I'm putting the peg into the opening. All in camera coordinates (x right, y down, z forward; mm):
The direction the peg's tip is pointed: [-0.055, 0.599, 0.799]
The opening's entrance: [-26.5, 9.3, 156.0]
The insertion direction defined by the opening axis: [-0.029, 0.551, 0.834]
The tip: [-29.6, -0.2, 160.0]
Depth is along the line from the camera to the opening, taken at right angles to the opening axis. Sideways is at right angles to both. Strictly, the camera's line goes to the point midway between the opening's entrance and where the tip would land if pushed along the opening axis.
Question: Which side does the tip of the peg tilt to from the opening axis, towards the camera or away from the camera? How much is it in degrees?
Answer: 2.9° towards
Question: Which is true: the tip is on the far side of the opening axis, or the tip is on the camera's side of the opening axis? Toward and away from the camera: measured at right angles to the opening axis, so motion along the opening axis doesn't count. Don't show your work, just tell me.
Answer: far side
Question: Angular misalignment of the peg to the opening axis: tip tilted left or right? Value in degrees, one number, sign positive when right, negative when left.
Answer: -2.3
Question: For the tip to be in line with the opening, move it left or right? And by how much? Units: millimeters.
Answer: 0 mm
